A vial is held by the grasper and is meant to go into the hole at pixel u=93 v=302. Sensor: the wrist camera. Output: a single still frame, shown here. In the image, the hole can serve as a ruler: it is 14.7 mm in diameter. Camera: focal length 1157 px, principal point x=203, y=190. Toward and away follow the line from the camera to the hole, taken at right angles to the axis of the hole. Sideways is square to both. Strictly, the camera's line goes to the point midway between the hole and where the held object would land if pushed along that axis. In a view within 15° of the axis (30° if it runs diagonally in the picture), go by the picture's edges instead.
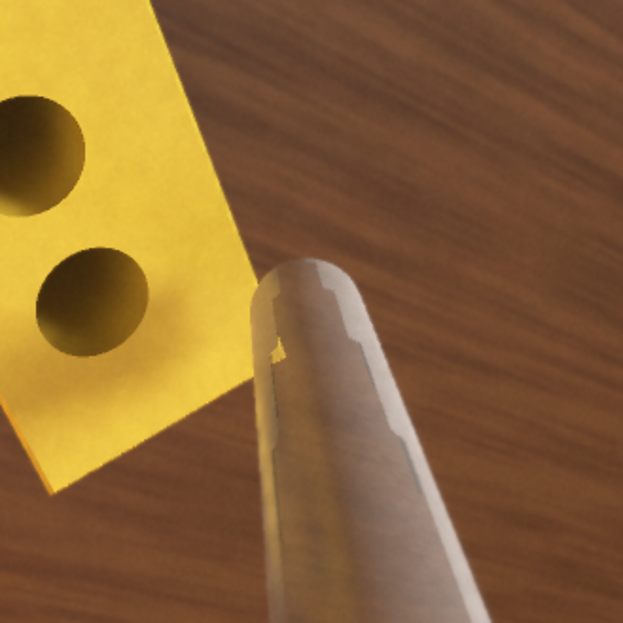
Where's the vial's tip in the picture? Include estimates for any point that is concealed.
x=305, y=310

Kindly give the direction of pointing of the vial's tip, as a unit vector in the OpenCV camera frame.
[0.02, -0.19, 0.98]

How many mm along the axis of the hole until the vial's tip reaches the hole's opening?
12 mm

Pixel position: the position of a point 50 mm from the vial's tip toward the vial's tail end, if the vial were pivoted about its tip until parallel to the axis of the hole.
x=582, y=544

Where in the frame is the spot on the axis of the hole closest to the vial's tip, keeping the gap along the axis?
x=125, y=342

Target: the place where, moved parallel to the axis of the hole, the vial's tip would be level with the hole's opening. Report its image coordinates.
x=263, y=275

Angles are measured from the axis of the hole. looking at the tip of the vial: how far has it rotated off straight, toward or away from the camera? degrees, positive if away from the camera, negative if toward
+23°

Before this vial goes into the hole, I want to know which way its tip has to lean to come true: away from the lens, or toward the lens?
Toward the lens

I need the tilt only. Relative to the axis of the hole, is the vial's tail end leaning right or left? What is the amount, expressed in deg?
Left, 13°

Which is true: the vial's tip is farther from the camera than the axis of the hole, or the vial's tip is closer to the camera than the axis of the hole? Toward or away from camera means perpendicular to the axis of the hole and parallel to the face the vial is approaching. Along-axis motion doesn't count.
Farther

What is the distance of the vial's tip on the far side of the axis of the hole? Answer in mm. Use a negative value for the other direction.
15

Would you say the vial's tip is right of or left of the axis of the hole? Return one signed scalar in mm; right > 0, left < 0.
18

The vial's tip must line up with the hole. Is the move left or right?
Left
